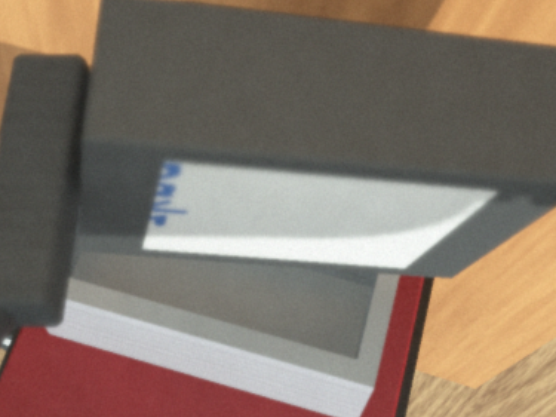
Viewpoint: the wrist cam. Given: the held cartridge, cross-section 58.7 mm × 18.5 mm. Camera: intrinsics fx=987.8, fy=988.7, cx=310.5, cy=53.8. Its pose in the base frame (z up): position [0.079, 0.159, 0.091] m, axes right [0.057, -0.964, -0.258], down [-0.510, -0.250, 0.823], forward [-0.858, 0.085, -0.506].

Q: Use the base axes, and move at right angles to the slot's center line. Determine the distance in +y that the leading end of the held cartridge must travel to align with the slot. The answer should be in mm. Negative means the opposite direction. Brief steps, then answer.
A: Move right ≈ -9.8 mm, along [0.00, -0.95, -0.30]
Move away from the camera ≈ 2.1 mm, along [0.00, 0.30, -0.95]
y: -9.8 × -0.95 + 2.1 × 0.3 = 9.9 mm
Answer: 9.9
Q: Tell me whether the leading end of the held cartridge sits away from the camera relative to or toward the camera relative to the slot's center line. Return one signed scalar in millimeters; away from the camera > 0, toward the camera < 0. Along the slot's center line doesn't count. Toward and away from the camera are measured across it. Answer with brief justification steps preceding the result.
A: Leading end at (273, 208), slot at (216, 265)
Gap along the axis ≈ 33.5 mm
Pushed straight in, it lands at (268, 275)
Its miss has a component of 11.0 px toward the camera
Scale that way ≈ 5.14 px/mm
Offset = 11.0 / 5.14 = 2.1 mm
Answer: -2.1
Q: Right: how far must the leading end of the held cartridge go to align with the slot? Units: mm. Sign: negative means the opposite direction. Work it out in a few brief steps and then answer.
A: Leading end at (273, 208), slot at (216, 265)
Gap along the axis ≈ 33.5 mm
Pushed straight in, it lands at (268, 275)
Its miss has a component of 51.9 px right
Scale that way ≈ 5.3 px/mm
Offset = 51.9 / 5.3 = 9.8 mm
Answer: -9.8
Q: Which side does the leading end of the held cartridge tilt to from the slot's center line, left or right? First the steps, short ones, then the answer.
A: Leading end at (273, 208)
30 mm back along its center line: (313, 142)
If it were straight, that would be at (278, 124)
The difference has a component of 34.8 px right
At about 7.49 px/mm, that's 34.8 / 7.49 = 4.6 mm
Its rear end leans asin(4.6 / 30) = 9° that way, so its leading end points left
Answer: Left
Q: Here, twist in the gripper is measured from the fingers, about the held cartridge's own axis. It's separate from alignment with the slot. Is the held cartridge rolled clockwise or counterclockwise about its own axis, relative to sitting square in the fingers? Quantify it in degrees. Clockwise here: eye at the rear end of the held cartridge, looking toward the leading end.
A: 1 degree clockwise
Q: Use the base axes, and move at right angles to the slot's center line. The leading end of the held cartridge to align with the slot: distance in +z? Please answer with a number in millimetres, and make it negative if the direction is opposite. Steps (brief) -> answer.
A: Move right ≈ -9.8 mm, along [0.00, -0.95, -0.30]
Move away from the camera ≈ 2.1 mm, along [0.00, 0.30, -0.95]
z: -9.8 × -0.3 + 2.1 × -0.95 = 0.9 mm
Answer: 0.9
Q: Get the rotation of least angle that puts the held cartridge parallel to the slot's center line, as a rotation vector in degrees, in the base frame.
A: [0, 2, 10]
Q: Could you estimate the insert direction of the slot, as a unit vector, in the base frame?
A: [-1.00, 0.00, 0.00]
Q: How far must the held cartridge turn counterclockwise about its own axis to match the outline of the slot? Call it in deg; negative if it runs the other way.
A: -15
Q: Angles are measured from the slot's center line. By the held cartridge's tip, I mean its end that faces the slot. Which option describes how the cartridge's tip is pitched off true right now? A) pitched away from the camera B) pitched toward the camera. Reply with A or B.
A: A
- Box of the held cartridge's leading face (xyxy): [82, 140, 447, 276]
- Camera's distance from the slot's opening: 19.2 cm
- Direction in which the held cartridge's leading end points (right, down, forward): [-0.21, 0.43, 0.88]
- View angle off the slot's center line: 19 degrees
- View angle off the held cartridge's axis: 20 degrees
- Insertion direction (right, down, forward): [-0.06, 0.51, 0.86]
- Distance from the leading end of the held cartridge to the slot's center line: 10.0 mm
